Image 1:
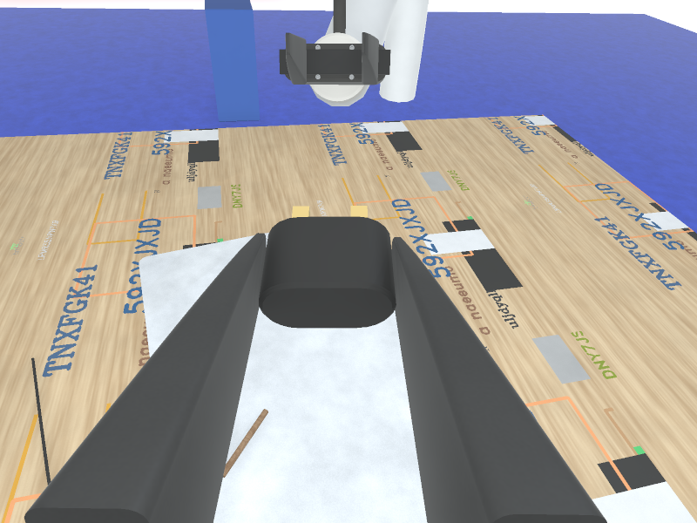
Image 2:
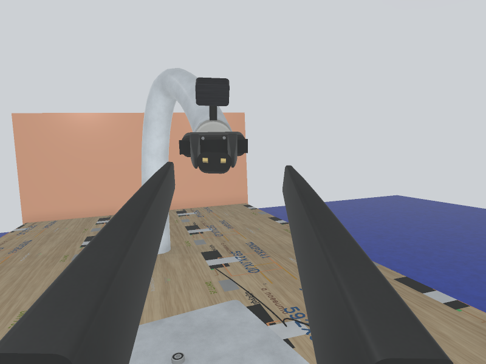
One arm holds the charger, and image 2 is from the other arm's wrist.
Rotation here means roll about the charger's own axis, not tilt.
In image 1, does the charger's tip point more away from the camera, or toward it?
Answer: away
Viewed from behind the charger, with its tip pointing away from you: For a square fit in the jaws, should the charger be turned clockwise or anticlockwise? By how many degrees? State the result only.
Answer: 3.2° clockwise
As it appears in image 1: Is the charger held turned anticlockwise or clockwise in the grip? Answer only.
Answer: anticlockwise
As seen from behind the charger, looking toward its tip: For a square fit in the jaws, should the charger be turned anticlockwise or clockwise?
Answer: clockwise
